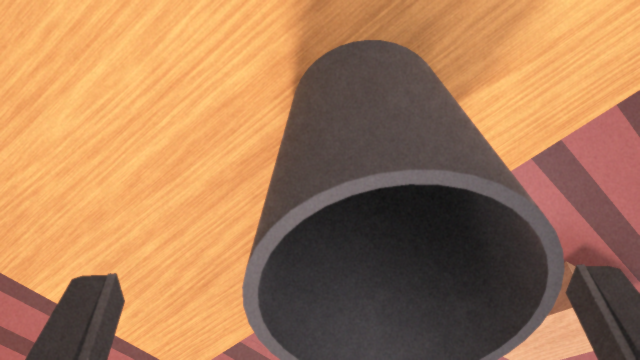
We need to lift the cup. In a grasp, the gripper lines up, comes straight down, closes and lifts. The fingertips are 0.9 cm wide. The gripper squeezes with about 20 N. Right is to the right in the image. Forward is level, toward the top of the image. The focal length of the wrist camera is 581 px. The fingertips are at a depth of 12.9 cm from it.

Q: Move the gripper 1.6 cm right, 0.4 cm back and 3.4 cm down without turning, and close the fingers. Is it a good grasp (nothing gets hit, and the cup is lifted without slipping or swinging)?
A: Yes

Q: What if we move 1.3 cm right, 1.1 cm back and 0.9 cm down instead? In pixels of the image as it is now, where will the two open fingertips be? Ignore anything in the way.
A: (192, 287) and (595, 279)

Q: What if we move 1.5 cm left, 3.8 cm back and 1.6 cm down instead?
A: (108, 335) and (461, 328)

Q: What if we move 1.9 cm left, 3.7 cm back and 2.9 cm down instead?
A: (105, 301) and (439, 294)

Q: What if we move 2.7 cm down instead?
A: (146, 208) and (531, 202)

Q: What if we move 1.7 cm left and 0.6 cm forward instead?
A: (33, 267) and (499, 259)
